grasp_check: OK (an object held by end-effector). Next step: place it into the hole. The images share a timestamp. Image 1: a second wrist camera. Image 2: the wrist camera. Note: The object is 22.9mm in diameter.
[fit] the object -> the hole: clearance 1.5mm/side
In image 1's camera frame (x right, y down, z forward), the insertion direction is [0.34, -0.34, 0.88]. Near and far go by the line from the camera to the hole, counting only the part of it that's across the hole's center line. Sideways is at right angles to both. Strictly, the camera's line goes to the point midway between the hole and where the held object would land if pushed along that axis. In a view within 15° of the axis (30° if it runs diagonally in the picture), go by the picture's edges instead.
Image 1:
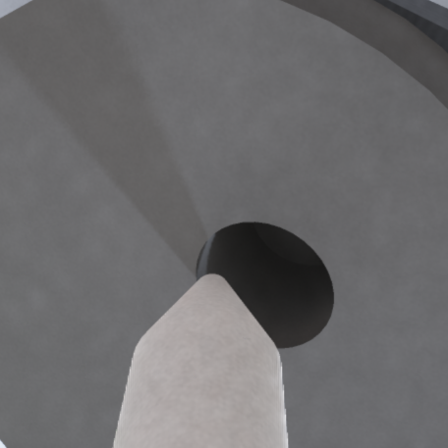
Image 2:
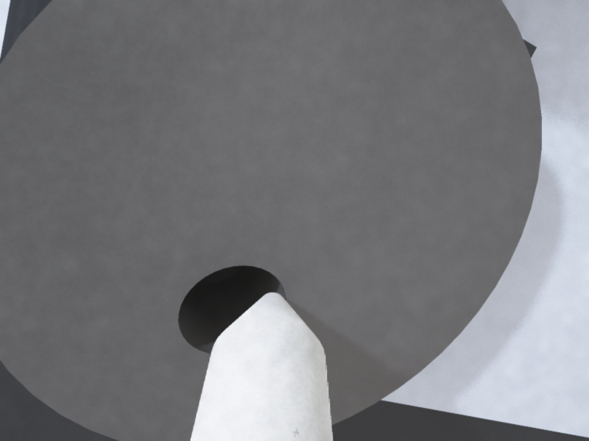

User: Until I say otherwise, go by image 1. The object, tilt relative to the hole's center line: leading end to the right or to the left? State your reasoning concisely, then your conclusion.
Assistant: Leading end at (212, 286)
30 mm back along its center line: (203, 419)
If it were straight, that would be at (131, 399)
The difference has a component of 71.3 px to the right
At about 7.23 px/mm, that's 71.3 / 7.23 = 9.9 mm
Its back end leans asin(9.9 / 30) = 19° that way, so its leading end points to the left
Answer: left
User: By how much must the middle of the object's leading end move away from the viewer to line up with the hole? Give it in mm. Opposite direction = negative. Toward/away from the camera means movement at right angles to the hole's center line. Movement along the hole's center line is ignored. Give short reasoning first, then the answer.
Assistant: Image 1: leading end at (212, 286), hole at (262, 287)
Image 2: leading end at (272, 302), hole at (234, 312)
Let g be the gap along the axis, d the offset away from image 1's camera, and s the offset to the right in image 1
s ≈ -7.6 mm
In image 1 it looks 4.6 mm out along the axis: 0.6 g + 0.8 d + 0.04 s = 4.6
In image 2 it looks 1.3 mm out along the axis: 0.65 g - 0.58 d - 0.48 s = 1.3
Solving: g = 1.1 mm, d = 5.3 mm
Answer: -5.3
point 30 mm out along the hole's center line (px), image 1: (195, 403)
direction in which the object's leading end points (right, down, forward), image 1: [0.00, -0.42, 0.91]
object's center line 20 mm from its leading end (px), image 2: (268, 360)
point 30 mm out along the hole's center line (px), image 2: (271, 412)
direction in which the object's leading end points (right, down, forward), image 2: [0.00, -0.42, 0.91]
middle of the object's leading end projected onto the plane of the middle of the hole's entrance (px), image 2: (271, 299)
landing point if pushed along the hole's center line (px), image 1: (214, 283)
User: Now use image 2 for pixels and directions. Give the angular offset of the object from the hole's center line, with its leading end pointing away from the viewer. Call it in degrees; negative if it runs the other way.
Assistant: 9
